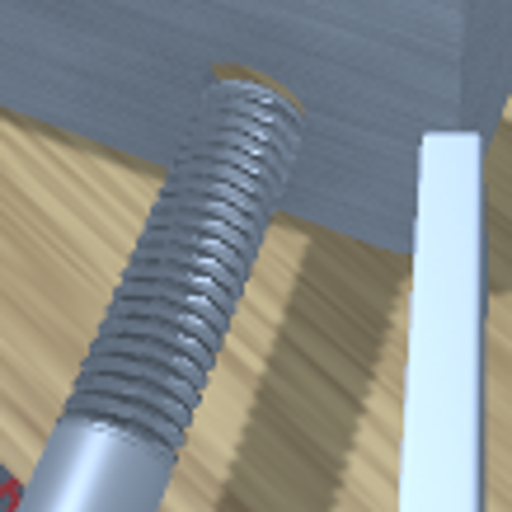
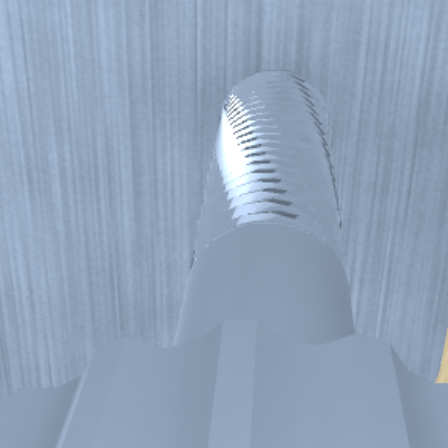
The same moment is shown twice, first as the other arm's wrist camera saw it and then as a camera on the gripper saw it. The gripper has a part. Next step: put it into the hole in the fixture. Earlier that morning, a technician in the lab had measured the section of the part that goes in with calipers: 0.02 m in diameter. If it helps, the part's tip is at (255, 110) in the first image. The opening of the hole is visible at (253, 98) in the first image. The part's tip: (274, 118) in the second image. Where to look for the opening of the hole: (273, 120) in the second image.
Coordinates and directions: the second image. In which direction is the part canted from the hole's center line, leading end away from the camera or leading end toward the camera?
away
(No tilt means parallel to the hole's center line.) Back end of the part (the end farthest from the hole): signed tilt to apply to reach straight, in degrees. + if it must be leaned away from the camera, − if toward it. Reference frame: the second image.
5°
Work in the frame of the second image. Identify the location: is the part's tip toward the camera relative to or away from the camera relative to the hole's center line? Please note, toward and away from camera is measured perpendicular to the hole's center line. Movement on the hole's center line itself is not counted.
toward
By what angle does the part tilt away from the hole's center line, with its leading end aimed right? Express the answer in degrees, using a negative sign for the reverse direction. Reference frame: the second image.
+2
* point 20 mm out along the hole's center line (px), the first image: (204, 193)
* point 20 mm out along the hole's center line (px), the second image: (276, 169)
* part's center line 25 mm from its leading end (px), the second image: (272, 170)
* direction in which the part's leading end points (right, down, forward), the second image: [0.04, -0.43, 0.90]
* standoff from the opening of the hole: 2.2 mm
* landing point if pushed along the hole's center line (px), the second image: (274, 113)
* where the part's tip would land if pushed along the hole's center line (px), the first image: (260, 100)
